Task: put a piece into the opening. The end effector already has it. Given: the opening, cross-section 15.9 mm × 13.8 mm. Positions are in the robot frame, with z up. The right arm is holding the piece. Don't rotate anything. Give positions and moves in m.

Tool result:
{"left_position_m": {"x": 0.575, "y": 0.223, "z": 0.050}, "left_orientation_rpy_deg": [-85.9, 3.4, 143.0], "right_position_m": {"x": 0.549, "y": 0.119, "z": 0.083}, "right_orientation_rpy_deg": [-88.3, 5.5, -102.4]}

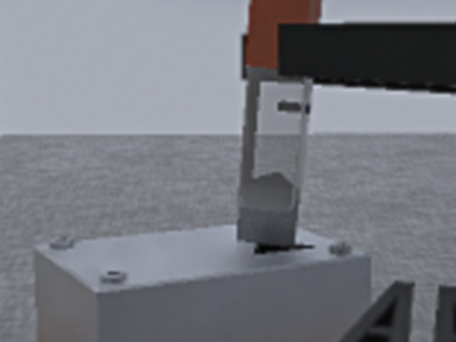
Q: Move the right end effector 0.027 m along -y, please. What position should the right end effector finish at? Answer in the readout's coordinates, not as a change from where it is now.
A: {"x": 0.549, "y": 0.092, "z": 0.083}
